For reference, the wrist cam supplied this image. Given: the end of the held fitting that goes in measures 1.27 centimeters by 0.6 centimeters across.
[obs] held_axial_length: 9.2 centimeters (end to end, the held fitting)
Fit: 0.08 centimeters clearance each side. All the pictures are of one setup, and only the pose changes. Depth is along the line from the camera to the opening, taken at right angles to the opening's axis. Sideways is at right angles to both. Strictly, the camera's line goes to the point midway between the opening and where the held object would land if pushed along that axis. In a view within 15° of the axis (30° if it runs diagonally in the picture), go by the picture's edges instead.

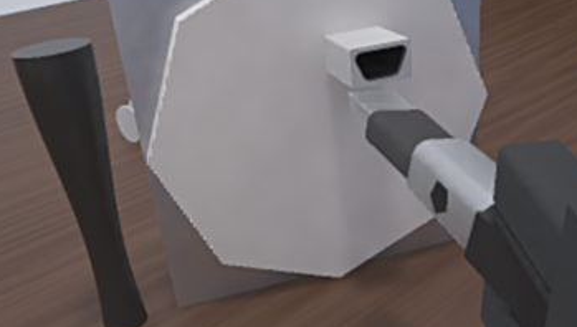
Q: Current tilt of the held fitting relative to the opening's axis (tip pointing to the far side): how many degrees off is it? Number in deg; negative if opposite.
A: -3.7

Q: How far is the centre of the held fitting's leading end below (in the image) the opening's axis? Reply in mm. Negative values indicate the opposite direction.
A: 10

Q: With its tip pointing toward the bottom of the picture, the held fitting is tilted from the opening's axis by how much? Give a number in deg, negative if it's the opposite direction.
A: -4.8

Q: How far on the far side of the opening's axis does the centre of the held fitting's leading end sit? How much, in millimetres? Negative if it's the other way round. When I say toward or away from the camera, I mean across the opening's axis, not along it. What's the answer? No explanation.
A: -4

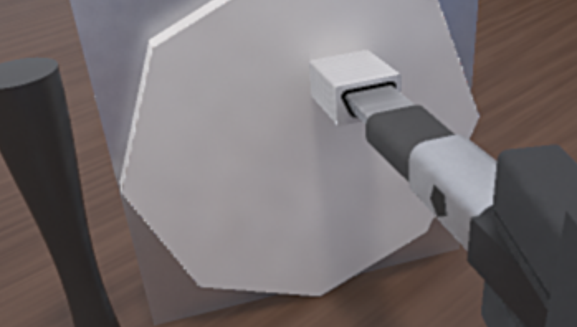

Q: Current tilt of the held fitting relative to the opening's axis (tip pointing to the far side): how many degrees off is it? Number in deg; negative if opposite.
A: 0.0

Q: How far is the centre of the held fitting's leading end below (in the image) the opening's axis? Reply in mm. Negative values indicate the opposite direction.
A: 0

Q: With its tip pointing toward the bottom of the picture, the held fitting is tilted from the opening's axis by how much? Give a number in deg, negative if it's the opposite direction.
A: 0.0

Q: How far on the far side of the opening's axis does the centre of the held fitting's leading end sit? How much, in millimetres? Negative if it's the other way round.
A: 0

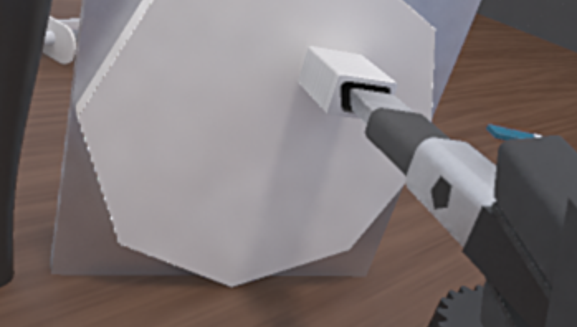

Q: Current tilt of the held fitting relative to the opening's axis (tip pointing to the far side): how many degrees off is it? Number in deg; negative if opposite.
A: 4.8

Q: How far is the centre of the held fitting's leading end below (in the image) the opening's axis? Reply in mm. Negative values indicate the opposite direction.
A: 0

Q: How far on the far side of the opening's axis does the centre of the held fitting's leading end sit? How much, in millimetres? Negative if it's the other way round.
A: 1

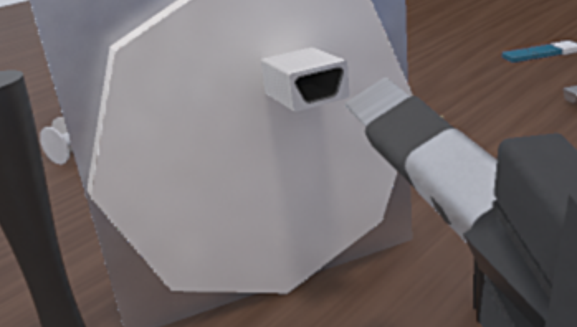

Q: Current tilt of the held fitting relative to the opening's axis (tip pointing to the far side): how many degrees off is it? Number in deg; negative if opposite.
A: 3.4

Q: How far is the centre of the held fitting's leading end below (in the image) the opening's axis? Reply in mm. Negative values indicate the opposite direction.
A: -3

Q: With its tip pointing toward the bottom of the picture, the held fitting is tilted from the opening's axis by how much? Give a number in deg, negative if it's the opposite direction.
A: -8.9

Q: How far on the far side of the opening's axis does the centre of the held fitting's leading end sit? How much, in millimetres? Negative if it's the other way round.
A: 4

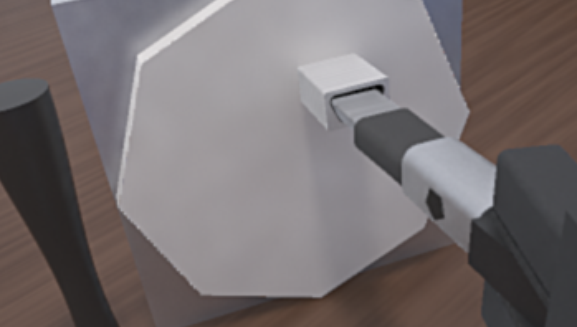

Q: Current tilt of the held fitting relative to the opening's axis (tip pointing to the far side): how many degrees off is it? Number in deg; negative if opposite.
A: -1.4

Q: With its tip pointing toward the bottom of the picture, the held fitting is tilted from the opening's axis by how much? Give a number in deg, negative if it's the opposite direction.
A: 1.9

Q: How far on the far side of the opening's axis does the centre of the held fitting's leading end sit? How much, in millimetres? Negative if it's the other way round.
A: -2

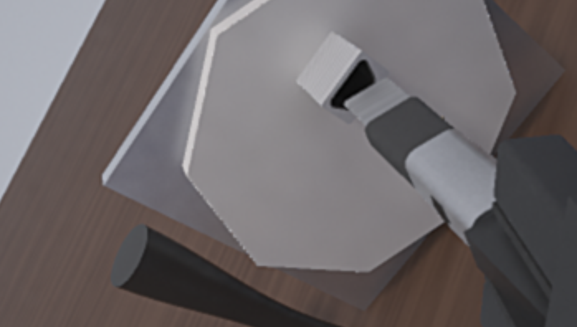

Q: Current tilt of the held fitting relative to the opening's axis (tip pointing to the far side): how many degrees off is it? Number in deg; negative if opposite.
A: 0.0

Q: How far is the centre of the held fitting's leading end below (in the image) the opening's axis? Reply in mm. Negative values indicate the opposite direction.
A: 0

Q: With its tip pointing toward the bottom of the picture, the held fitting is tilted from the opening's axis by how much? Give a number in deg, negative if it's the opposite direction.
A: -2.1

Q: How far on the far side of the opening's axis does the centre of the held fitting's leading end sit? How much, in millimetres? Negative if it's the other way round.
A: 0
